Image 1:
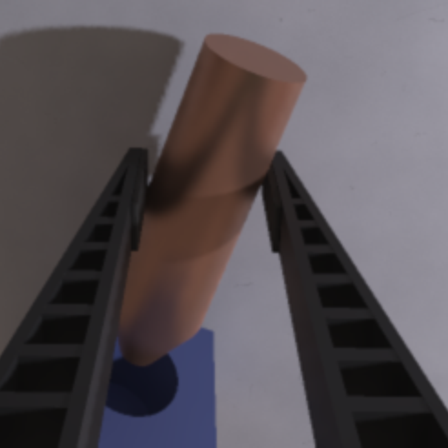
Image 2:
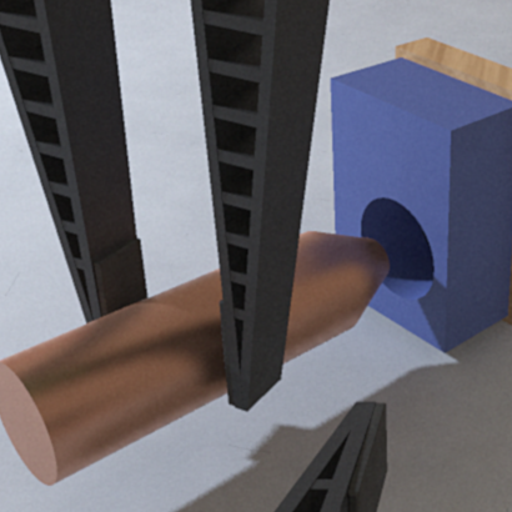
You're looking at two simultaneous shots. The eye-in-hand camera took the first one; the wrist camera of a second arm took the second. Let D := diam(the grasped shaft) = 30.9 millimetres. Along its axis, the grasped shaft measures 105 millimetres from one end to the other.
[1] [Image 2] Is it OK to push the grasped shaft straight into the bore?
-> Yes. It's lined up and straight, so push it straight in.
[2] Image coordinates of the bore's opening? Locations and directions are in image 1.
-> x=129, y=369
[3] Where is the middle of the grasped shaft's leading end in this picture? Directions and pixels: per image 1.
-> x=137, y=349
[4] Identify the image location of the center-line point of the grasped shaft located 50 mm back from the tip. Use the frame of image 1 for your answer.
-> x=190, y=219
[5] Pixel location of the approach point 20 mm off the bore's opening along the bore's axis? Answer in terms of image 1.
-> x=149, y=320
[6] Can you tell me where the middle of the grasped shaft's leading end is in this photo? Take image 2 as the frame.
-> x=375, y=258
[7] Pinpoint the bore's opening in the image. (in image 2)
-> x=396, y=249
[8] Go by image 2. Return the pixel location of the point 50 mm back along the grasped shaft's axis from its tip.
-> x=231, y=325
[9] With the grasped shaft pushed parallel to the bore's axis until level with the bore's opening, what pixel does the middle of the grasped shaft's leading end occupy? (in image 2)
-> x=396, y=248
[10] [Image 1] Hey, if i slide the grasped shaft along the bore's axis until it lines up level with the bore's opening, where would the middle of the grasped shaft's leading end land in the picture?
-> x=129, y=369
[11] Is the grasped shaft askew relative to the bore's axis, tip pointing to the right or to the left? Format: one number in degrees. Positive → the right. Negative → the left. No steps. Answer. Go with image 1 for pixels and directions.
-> 0
